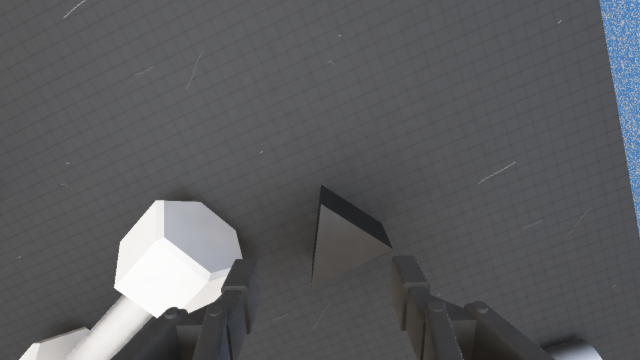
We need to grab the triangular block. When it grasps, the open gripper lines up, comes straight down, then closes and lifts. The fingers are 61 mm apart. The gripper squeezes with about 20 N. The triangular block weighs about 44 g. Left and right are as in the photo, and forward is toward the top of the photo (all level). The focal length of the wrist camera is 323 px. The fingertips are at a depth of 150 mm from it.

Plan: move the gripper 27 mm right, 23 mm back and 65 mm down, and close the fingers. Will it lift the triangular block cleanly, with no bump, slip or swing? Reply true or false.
false

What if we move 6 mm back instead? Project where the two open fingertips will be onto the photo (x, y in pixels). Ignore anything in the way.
(259, 291) and (390, 288)
